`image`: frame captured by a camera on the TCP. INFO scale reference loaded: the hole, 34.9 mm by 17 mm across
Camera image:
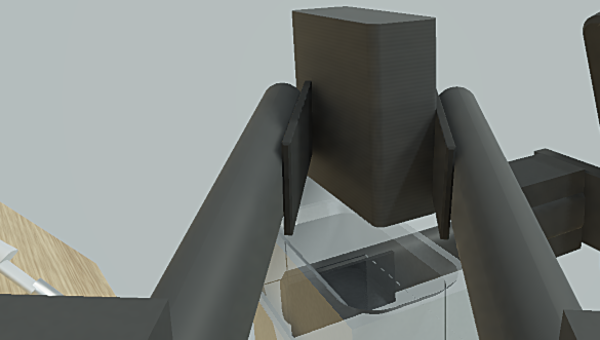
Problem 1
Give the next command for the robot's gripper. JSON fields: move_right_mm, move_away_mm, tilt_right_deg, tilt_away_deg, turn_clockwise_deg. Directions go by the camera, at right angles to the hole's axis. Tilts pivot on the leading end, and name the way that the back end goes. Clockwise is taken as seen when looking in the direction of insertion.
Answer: {"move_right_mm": -1.2, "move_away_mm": 3.0, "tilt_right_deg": 0, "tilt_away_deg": 0, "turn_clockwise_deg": 0}
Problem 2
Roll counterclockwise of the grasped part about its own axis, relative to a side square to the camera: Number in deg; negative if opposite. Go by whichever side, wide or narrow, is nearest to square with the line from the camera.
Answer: +27.7
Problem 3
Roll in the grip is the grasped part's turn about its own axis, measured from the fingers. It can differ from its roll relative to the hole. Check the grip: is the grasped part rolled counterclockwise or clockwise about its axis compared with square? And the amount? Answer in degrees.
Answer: Counterclockwise, 29.4°
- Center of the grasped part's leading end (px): (362, 188)
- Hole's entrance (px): (357, 245)
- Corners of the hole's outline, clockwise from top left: (276, 219), (354, 200), (457, 276), (362, 309)
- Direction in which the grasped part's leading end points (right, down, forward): [0.03, 0.97, 0.23]
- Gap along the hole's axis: 11.8 mm
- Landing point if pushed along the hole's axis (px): (364, 253)
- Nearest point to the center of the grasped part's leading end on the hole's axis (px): (355, 182)
